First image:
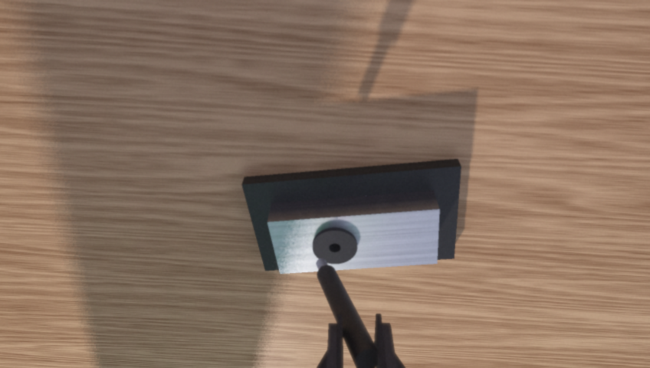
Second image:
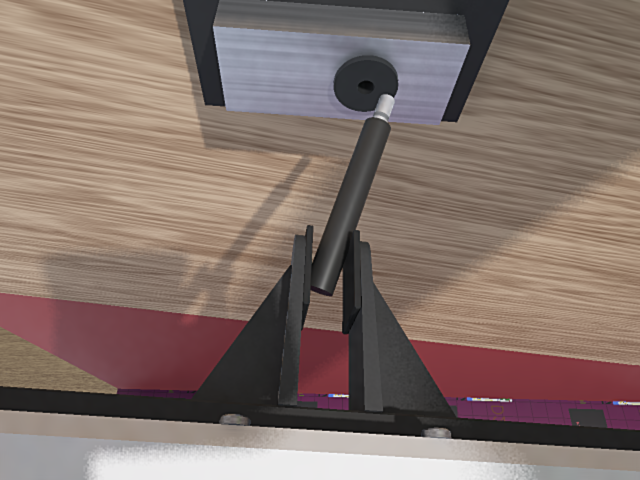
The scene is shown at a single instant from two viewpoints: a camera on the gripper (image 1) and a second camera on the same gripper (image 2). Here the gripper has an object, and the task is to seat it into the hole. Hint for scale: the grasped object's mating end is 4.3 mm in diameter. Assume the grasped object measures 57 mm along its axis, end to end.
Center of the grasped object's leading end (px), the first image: (321, 262)
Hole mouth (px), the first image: (334, 247)
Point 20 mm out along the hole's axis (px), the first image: (334, 285)
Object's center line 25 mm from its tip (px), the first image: (337, 297)
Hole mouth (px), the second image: (365, 87)
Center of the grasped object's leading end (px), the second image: (387, 99)
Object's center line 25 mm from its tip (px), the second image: (359, 177)
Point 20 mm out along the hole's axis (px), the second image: (366, 139)
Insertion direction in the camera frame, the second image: [0.04, -0.86, 0.50]
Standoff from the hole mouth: 6.2 mm
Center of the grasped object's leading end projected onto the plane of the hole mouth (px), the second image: (386, 83)
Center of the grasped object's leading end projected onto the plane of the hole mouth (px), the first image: (321, 252)

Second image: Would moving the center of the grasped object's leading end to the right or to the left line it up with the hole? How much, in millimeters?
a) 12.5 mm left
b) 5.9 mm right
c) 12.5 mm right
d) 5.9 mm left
d

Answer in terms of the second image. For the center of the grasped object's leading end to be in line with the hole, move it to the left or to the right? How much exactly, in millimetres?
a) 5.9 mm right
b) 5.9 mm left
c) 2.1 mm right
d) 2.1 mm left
b

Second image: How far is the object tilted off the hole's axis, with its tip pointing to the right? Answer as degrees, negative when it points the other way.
19.0

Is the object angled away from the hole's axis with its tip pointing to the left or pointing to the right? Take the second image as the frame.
Right

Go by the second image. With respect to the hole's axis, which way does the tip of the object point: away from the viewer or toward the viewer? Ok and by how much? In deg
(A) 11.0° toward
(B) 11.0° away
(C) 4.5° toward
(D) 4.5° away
A

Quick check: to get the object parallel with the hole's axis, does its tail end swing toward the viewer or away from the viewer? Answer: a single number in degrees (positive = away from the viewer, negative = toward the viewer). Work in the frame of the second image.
-11.0
